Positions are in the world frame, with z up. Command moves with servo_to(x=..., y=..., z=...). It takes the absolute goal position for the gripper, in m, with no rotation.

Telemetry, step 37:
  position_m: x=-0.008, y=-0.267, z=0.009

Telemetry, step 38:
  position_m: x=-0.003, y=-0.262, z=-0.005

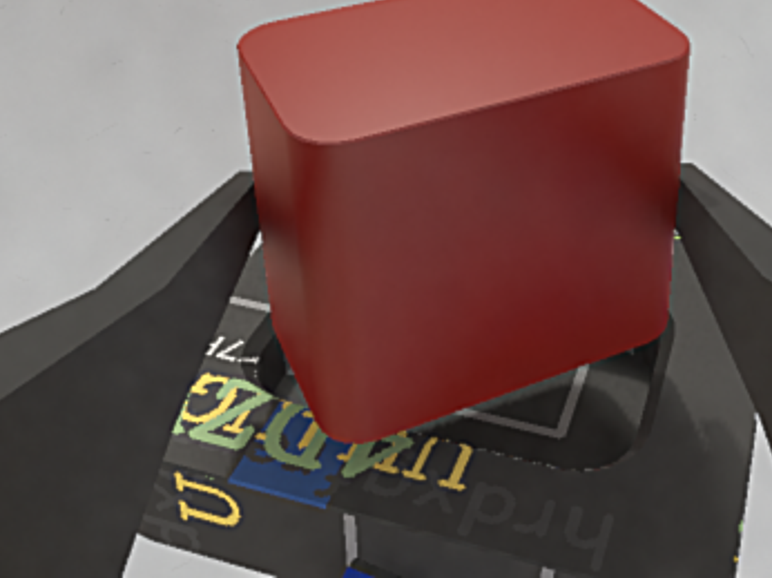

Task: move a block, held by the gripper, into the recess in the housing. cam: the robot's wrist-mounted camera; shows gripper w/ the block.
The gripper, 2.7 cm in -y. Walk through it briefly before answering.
Now at x=-0.003, y=-0.262, z=-0.005
Move by x=0.000, y=-0.027, z=0.000
x: -0.003 + 0.000 = -0.003
y: -0.262 - 0.027 = -0.289
z: -0.005 + 0.000 = -0.005
Final answer: servo_to(x=-0.003, y=-0.289, z=-0.005)

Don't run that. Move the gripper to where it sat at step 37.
servo_to(x=-0.008, y=-0.267, z=0.009)
